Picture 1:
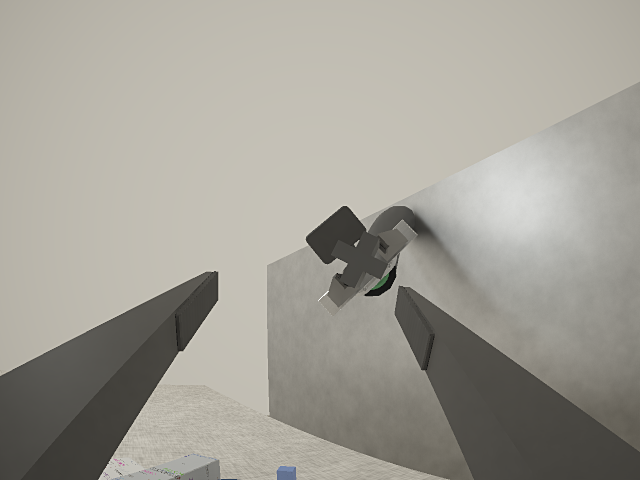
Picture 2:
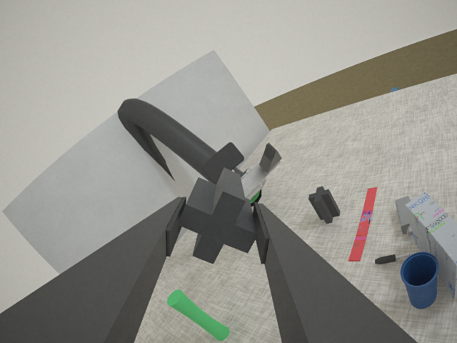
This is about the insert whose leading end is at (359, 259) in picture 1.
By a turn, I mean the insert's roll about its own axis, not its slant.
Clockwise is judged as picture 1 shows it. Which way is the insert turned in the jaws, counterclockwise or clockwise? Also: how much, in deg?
19.8° counterclockwise
